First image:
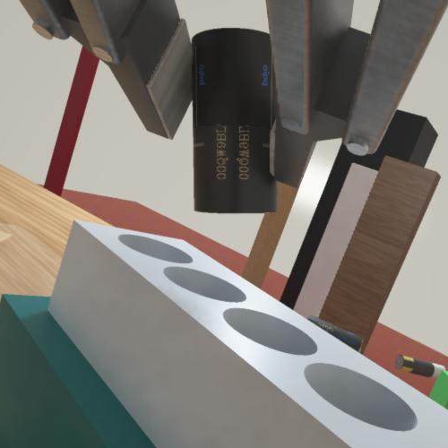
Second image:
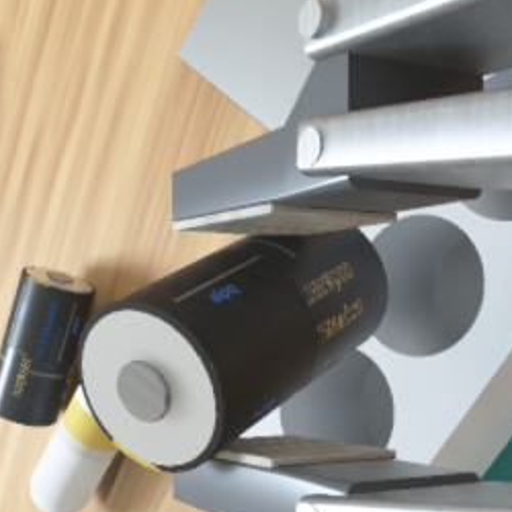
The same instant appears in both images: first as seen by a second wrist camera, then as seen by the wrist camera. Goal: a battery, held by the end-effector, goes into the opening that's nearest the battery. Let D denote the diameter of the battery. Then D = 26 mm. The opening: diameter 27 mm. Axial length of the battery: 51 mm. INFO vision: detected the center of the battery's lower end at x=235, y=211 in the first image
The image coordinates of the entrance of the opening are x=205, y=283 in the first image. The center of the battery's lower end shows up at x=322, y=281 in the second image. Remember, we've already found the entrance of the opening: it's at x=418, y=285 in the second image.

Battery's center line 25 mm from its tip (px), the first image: x=235, y=129
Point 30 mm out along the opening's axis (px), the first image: x=238, y=191
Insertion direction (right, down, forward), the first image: [-0.35, 0.92, 0.19]
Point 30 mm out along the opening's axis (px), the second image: x=333, y=279
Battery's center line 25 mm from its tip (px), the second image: x=244, y=329
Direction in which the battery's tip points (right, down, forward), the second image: [0.54, -0.36, 0.76]
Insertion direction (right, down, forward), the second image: [0.60, -0.02, 0.80]
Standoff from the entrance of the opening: 23.5 mm
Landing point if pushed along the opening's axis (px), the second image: x=387, y=286
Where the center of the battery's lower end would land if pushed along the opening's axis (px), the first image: x=211, y=280
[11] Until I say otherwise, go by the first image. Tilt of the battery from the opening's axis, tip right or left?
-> Right
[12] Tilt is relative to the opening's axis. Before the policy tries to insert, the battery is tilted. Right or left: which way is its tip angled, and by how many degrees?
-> Right, 20 degrees
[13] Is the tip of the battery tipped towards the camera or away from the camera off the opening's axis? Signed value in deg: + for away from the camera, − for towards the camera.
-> -3
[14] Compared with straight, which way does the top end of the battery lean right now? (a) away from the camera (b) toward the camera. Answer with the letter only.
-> a
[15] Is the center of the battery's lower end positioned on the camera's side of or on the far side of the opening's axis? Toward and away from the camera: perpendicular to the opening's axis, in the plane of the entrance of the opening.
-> Far side
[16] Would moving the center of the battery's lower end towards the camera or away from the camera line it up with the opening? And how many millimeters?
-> 6.3 mm towards
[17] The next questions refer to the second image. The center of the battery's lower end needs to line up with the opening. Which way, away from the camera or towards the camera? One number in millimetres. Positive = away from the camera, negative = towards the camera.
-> -6.4
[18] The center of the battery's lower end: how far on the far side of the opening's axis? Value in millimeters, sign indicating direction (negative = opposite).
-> +6.4
